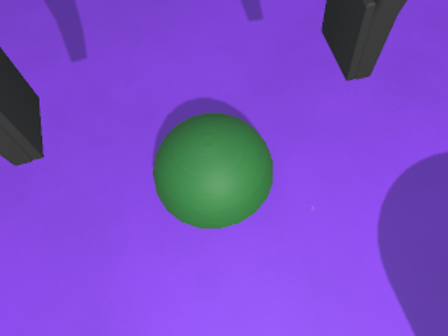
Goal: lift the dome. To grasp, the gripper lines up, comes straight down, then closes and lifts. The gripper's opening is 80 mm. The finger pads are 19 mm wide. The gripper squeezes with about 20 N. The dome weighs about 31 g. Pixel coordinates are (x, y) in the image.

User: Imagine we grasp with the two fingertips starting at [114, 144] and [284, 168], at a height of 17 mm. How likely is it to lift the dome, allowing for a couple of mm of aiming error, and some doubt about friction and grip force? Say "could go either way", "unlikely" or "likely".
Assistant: could go either way
